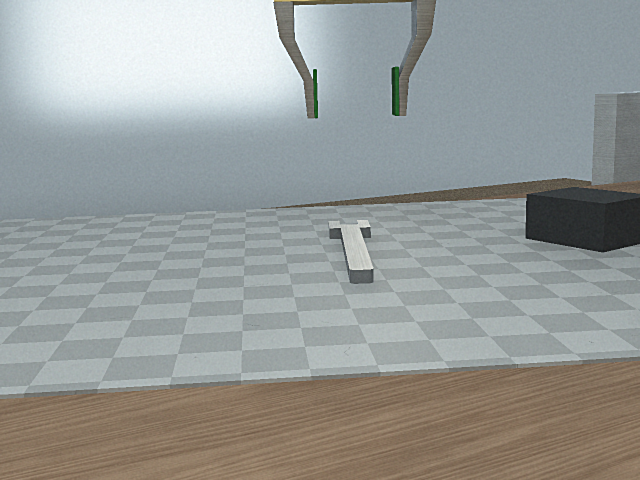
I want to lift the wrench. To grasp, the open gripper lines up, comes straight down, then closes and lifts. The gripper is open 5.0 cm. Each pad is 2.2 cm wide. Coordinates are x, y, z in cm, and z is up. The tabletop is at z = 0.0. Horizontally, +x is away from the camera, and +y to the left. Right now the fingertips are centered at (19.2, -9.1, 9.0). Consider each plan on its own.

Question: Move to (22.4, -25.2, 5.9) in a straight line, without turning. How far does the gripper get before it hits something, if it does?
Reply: All the way

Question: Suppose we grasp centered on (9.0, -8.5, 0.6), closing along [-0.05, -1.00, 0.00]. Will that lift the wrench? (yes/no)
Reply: no

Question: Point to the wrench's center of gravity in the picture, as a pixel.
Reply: (353, 244)

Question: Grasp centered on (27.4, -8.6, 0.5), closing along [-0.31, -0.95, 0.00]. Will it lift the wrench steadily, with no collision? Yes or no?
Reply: No

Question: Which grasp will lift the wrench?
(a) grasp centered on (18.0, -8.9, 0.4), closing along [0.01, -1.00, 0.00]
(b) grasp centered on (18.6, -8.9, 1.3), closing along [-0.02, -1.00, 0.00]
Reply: (a)

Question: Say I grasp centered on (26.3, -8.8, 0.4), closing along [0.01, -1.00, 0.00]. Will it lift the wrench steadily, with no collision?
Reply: Yes.

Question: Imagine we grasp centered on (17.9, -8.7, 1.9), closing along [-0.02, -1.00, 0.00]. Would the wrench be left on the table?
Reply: Yes

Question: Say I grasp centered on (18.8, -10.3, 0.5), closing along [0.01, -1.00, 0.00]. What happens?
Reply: It's held firmly, and lifts cleanly.

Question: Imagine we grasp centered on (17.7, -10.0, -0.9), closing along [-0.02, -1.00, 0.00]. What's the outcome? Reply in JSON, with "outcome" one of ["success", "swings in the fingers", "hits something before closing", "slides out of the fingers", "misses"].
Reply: {"outcome": "hits something before closing"}

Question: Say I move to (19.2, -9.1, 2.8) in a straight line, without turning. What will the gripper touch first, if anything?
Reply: Nothing

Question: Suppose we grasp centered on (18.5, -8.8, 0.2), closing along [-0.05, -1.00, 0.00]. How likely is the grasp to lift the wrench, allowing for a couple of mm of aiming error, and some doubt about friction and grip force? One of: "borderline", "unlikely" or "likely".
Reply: likely
